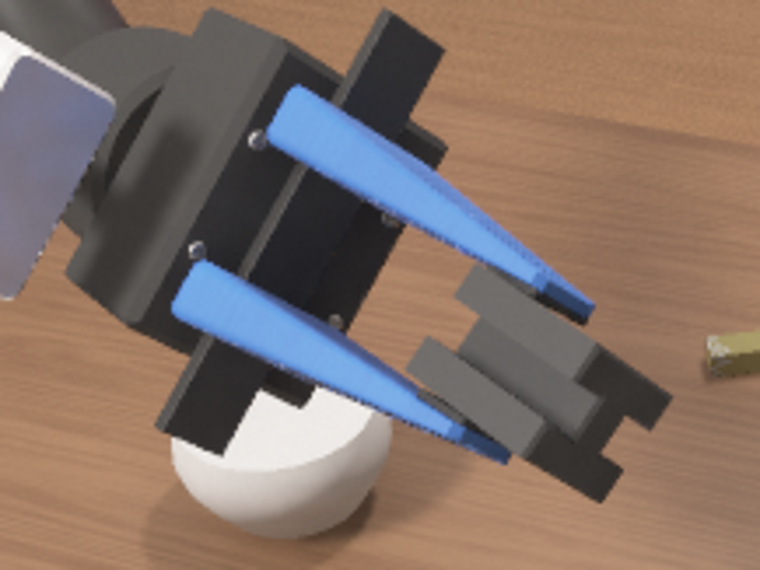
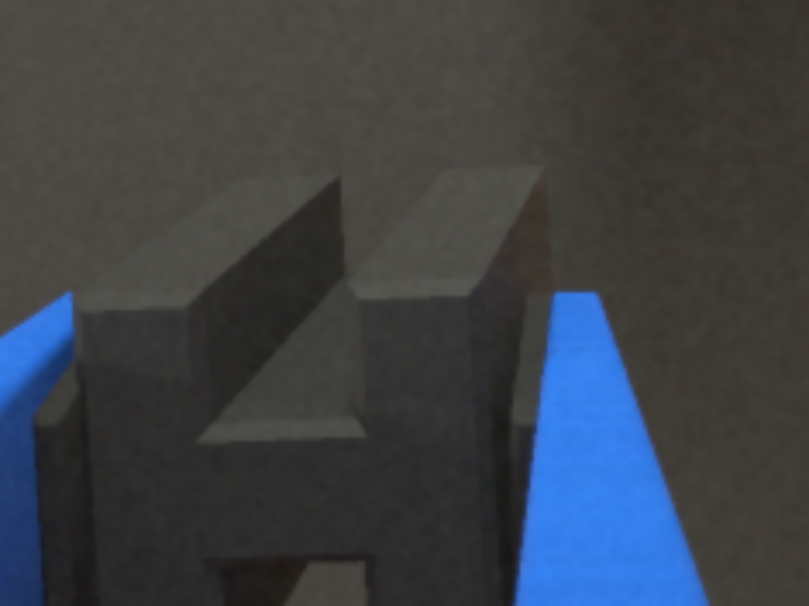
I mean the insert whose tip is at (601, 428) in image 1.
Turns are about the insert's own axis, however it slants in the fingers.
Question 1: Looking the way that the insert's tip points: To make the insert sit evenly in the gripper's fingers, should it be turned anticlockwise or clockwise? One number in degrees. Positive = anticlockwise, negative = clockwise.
-3
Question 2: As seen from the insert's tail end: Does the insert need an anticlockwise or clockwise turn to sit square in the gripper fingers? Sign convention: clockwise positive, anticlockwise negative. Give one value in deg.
3
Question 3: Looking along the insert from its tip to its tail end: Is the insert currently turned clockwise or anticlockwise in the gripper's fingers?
Clockwise
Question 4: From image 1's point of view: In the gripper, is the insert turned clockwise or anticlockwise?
Clockwise
